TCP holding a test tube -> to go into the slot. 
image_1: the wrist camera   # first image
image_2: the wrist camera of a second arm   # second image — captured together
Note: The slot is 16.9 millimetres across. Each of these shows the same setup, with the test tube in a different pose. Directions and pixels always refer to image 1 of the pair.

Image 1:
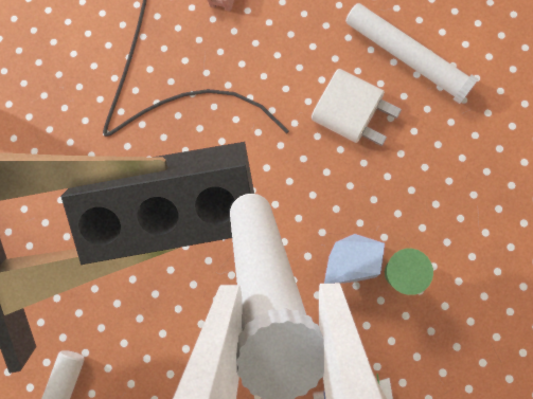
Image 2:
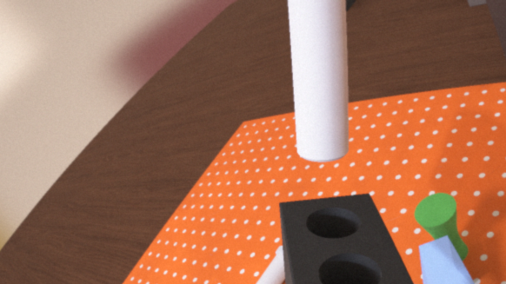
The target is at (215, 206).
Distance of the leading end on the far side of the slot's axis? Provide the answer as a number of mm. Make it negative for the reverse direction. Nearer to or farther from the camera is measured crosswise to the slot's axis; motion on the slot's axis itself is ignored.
-3.7

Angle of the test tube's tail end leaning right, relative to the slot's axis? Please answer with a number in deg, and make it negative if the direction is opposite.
+3.3

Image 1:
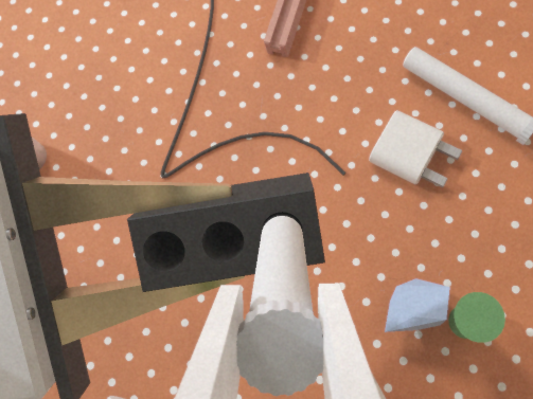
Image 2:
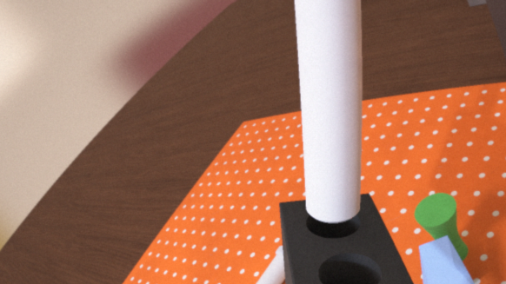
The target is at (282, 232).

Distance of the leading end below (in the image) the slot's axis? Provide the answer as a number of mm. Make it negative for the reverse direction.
0.0

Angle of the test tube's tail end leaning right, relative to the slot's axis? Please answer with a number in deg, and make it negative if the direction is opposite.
0.0

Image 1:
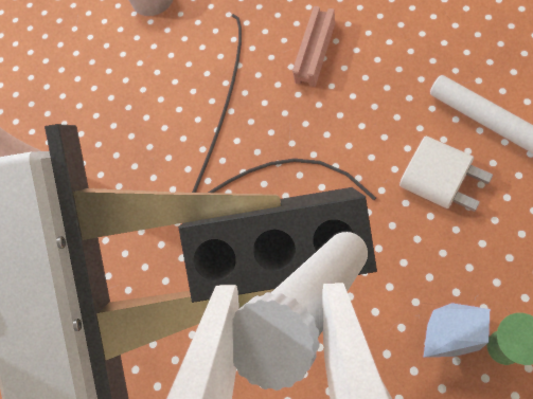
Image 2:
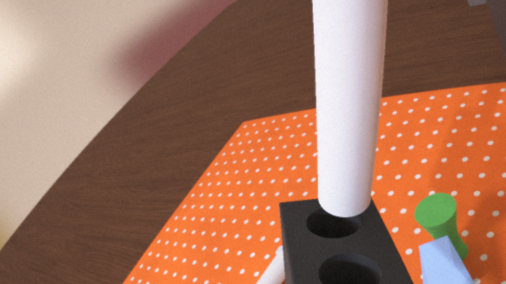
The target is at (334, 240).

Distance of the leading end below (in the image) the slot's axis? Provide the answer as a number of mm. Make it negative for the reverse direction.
+3.7

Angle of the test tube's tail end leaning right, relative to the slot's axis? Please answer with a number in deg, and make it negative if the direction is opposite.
-16.5

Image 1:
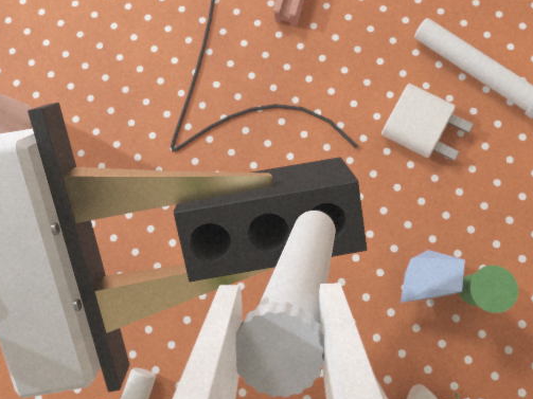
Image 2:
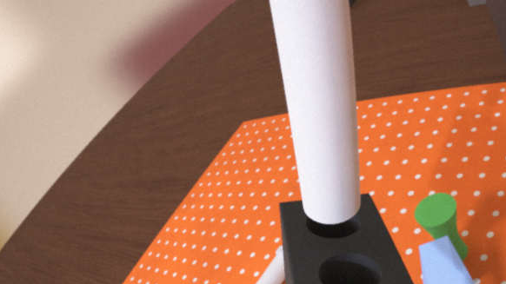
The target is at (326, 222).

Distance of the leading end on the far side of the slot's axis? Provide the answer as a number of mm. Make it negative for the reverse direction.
-2.6

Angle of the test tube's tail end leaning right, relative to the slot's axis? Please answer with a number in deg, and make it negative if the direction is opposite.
-9.3

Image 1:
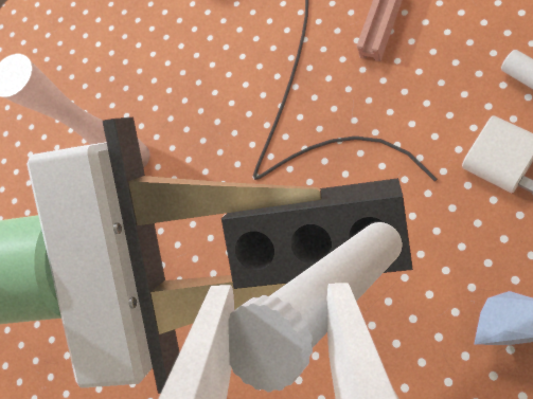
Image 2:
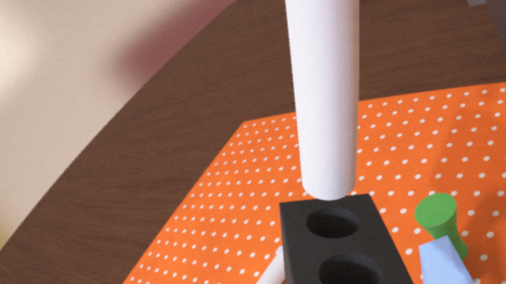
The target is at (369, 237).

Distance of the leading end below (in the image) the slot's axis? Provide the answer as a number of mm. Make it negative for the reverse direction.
-1.0

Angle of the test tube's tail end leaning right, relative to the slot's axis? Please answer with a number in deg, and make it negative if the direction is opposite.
-16.1

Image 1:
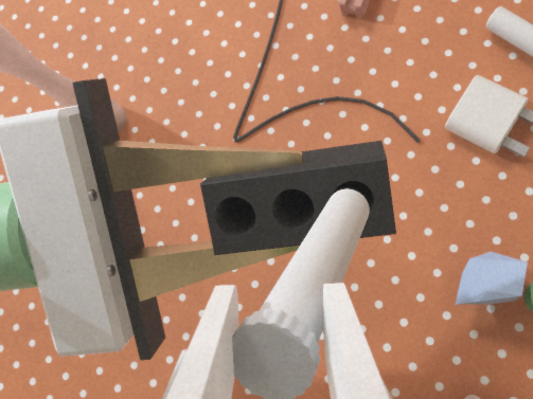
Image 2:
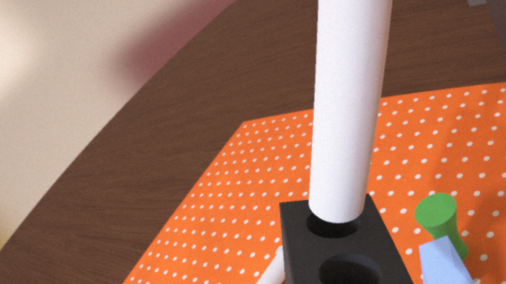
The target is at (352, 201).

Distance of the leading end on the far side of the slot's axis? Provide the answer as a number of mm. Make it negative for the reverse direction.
+0.9

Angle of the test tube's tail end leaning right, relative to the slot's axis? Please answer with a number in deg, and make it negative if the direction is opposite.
-9.0
